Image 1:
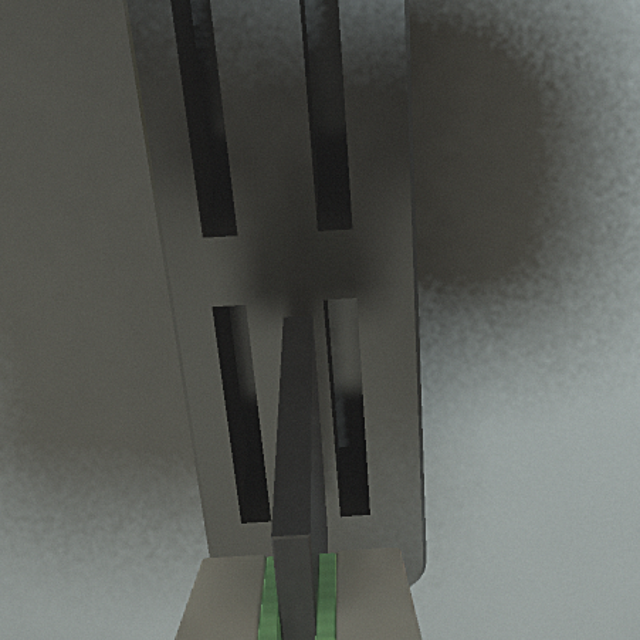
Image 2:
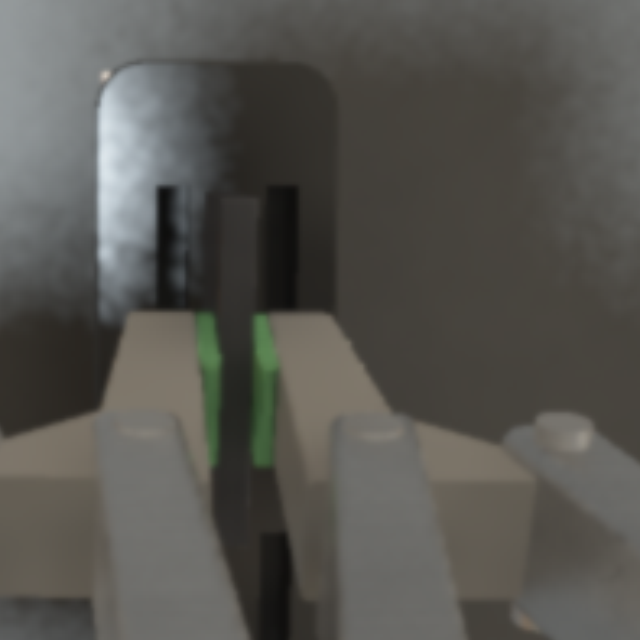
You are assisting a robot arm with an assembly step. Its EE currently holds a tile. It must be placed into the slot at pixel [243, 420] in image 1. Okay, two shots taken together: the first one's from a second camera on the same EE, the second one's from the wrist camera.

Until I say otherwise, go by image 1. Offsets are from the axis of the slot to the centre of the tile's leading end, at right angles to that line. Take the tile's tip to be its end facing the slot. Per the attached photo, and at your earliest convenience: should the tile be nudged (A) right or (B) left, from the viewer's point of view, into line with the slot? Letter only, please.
B

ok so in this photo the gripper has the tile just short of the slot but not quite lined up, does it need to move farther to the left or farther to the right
farther to the left

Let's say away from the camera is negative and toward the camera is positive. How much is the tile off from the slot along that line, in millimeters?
+1.6 mm

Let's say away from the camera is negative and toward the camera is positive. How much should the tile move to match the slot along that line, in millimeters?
-1.6 mm
